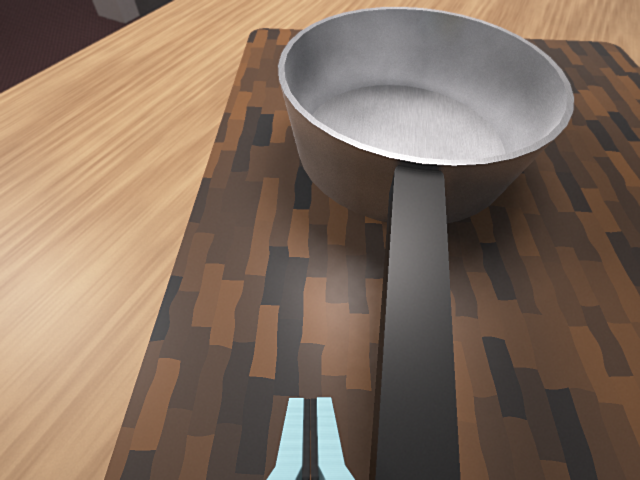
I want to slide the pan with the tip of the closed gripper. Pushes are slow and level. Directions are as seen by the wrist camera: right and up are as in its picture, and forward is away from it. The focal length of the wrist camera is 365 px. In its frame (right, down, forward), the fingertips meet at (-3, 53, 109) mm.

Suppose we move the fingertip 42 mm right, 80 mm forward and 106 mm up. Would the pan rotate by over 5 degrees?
No.
